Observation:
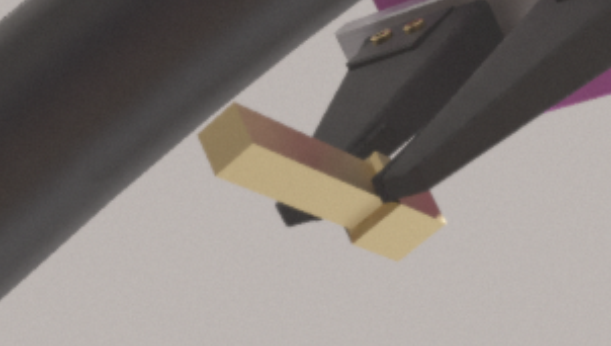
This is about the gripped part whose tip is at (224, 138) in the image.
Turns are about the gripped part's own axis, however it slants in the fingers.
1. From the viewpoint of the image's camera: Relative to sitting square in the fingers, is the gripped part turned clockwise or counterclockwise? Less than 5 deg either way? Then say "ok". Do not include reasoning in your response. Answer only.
counterclockwise
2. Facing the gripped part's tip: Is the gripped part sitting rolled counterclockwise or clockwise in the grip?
counterclockwise
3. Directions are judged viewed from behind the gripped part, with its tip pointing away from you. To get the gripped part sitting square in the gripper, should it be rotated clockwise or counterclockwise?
counterclockwise
